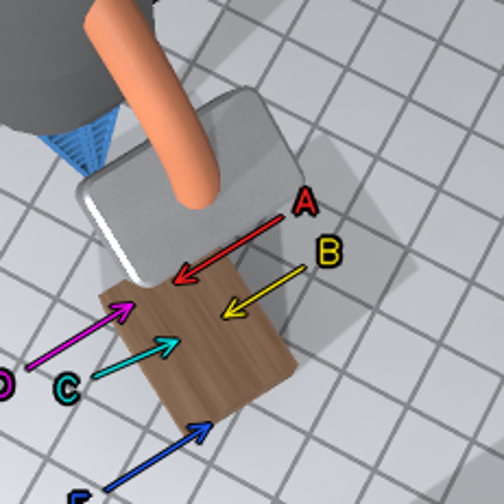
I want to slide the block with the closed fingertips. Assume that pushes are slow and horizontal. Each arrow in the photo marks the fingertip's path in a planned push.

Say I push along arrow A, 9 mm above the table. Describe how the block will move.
It slides, and turns counterclockwise by about 30° (seen from above).

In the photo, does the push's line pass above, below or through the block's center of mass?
Above it

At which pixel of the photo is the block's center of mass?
(197, 336)
